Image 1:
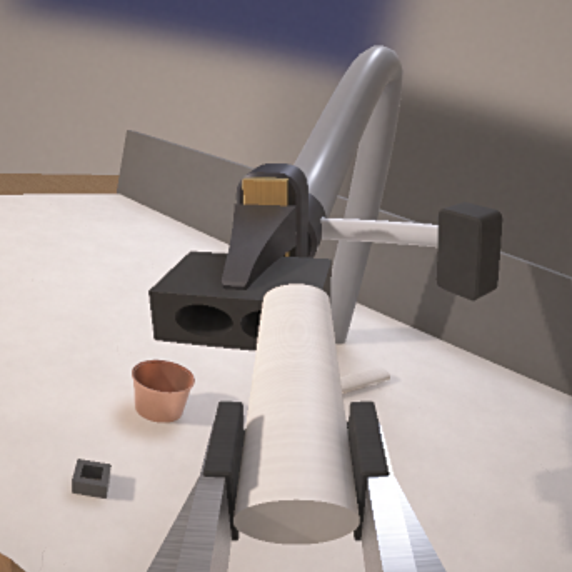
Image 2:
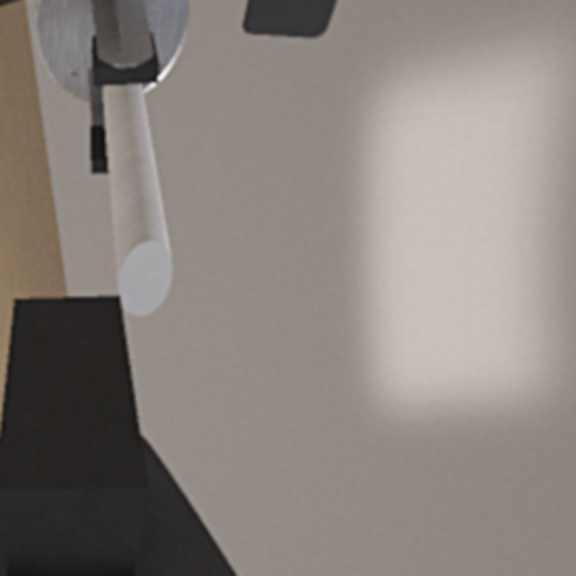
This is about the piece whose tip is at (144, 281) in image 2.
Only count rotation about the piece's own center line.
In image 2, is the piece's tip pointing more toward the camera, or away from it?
toward
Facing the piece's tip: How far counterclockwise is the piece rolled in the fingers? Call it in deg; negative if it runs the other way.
0
